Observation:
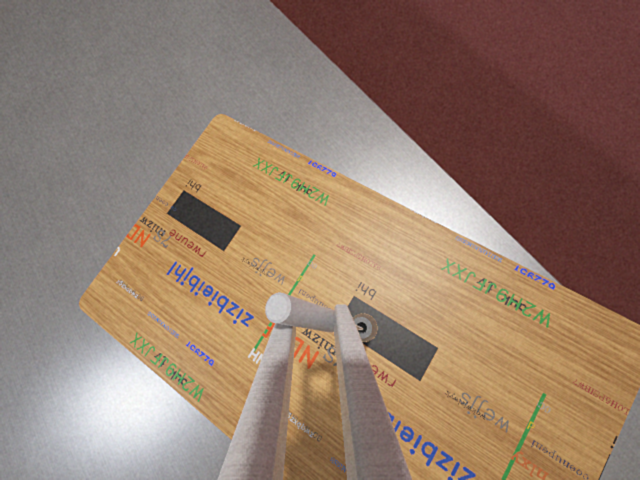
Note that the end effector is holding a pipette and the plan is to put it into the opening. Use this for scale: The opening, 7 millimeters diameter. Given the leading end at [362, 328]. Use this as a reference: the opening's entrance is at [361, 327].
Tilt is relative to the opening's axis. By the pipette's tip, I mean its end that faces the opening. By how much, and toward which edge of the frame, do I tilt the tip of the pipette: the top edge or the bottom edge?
5° toward the top edge
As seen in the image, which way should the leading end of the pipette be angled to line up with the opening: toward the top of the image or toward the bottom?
top
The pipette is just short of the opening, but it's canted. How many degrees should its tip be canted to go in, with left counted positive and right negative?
+17°
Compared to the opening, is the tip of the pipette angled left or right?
Right.
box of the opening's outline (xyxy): [356, 322, 367, 333]
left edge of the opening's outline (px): [356, 327]
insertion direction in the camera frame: [0.16, 0.26, 0.95]
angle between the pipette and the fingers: 44°
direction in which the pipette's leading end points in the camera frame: [0.44, 0.32, 0.84]
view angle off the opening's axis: 1°
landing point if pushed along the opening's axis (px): [362, 328]
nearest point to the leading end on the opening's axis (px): [361, 327]
